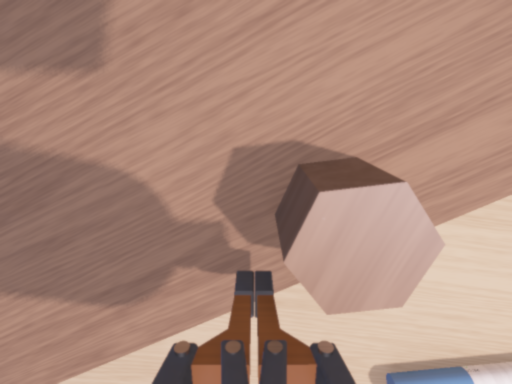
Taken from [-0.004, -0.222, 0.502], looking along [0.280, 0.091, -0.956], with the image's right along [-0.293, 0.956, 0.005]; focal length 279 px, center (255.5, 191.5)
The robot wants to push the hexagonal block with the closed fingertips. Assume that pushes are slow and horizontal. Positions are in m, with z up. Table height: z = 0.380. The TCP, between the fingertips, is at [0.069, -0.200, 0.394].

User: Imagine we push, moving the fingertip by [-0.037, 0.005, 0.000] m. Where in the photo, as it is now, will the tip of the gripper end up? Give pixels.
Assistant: [291, 211]

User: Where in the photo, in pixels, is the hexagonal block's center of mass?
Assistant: [343, 226]

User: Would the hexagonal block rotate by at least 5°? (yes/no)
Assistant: yes
